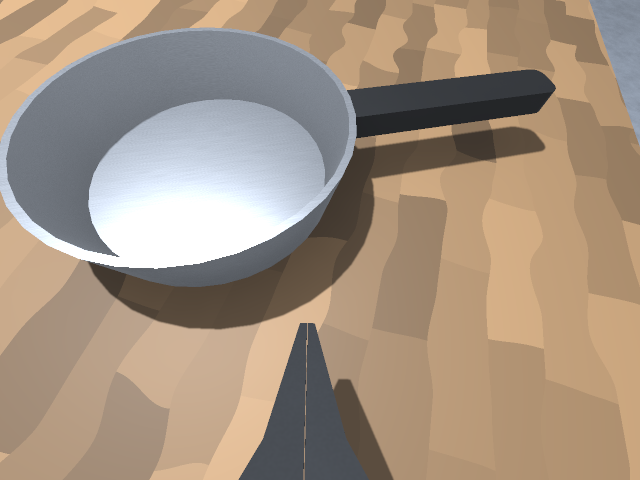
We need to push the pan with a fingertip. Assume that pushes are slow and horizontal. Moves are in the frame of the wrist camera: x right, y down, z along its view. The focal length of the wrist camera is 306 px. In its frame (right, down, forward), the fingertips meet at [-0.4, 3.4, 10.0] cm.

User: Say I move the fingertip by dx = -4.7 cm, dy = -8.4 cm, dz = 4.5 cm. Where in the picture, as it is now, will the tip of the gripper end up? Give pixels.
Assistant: [212, 135]

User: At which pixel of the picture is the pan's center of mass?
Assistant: [223, 156]

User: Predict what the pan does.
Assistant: It slides along with almost no turn.
